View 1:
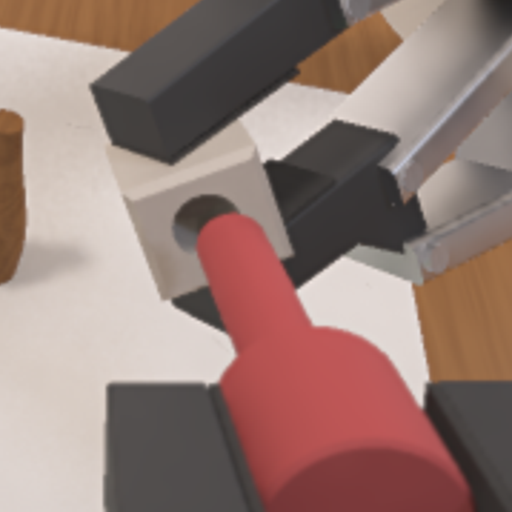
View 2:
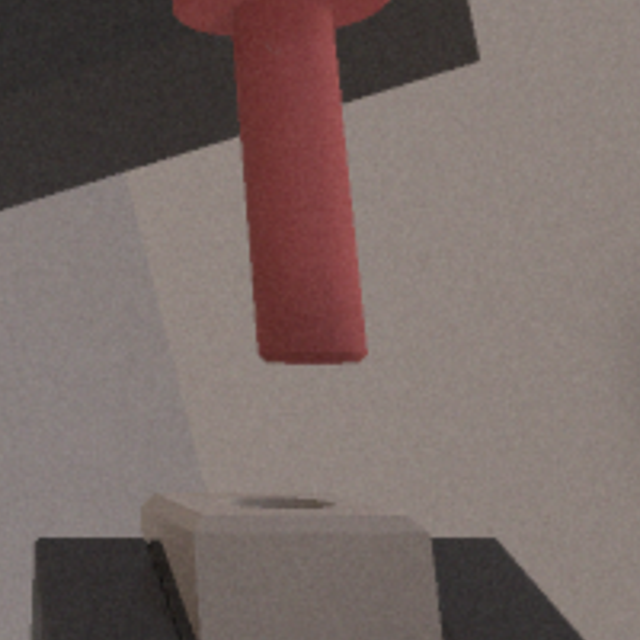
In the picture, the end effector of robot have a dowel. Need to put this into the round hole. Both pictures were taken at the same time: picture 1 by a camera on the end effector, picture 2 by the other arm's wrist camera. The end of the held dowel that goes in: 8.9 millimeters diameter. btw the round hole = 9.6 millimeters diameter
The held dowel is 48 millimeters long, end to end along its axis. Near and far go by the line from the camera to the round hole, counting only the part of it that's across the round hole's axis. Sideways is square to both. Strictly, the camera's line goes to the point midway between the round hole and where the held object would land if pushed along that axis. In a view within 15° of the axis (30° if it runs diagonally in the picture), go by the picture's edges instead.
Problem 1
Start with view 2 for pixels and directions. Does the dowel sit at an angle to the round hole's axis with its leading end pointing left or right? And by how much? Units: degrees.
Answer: 0°
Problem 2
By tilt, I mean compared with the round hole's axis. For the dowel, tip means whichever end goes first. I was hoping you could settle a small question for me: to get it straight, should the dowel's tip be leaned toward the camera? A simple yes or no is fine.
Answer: No
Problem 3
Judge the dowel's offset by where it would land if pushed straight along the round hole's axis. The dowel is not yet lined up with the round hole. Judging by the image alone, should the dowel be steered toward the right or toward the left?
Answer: Toward the left
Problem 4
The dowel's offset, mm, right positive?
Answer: 3.9 mm
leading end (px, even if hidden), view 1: [230, 243]
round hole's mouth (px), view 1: [207, 226]
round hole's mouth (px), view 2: [276, 502]
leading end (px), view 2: [312, 362]
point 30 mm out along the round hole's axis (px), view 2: [246, 146]
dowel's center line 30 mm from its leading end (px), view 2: [281, 24]
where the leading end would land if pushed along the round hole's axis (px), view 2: [325, 504]
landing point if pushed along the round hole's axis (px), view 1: [208, 199]
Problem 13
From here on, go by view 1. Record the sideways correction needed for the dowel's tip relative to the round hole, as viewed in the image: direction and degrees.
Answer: Left, 2°
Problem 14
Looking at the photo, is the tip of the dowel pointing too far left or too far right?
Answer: It's pointing too far right.
